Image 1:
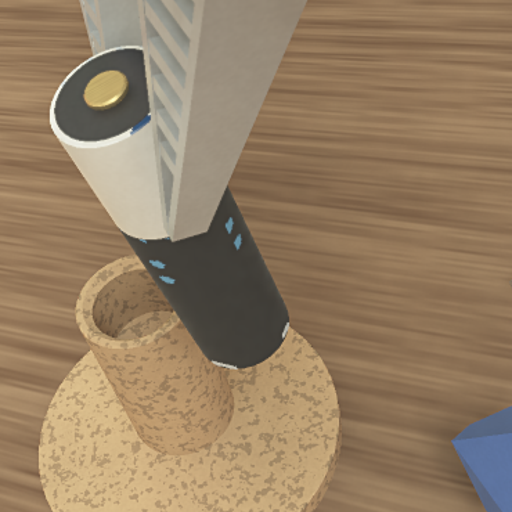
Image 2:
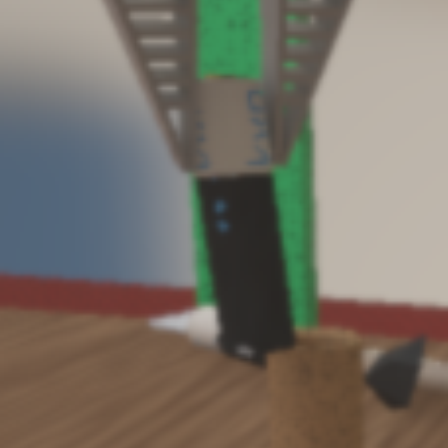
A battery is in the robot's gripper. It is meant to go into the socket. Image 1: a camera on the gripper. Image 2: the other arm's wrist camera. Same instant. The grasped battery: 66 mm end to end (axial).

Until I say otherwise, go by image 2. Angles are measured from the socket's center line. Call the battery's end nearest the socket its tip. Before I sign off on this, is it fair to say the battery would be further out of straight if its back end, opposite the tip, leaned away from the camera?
Yes
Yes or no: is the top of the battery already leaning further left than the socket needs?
yes
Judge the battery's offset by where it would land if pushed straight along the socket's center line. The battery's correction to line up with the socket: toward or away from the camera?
Away
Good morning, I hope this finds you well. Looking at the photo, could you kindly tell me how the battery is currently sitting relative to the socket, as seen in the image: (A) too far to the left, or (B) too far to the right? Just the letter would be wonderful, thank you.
A
